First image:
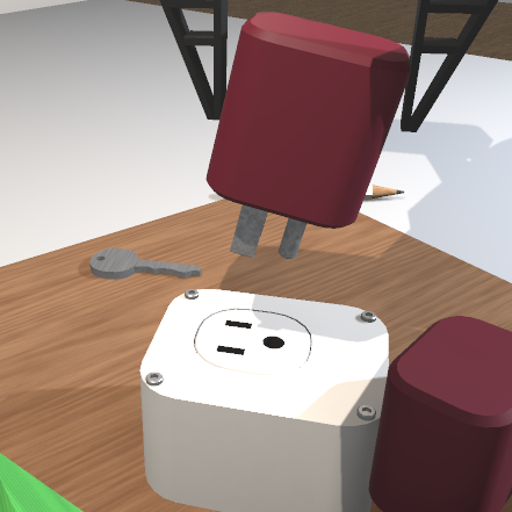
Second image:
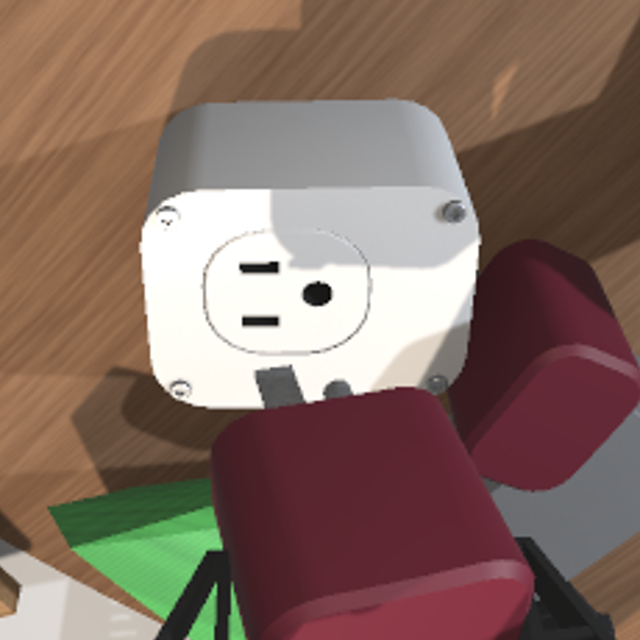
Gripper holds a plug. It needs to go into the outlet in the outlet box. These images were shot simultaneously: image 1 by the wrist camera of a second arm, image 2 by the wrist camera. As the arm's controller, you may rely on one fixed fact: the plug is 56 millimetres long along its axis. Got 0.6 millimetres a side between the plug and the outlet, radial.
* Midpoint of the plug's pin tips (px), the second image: (302, 393)
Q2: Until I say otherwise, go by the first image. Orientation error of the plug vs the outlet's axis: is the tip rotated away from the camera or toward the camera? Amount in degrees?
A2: Away, 1°
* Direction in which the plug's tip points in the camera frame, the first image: [-0.18, 0.84, 0.51]
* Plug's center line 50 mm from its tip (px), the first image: (321, 60)
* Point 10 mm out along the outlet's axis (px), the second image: (288, 326)
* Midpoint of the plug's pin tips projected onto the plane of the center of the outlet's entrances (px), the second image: (297, 293)
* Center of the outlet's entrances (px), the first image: (252, 339)
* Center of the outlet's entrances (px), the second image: (286, 294)
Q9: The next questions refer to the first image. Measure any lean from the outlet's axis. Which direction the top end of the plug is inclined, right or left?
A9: It is inclined to the right.
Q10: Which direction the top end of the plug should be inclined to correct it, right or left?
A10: It should be inclined to the left.
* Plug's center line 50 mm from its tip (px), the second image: (389, 620)
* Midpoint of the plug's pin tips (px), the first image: (264, 248)
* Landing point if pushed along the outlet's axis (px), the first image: (259, 340)
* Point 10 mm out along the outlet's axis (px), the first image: (254, 309)
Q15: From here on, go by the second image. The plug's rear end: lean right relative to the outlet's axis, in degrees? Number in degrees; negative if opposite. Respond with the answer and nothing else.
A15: 12
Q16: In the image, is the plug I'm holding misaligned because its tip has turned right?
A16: No
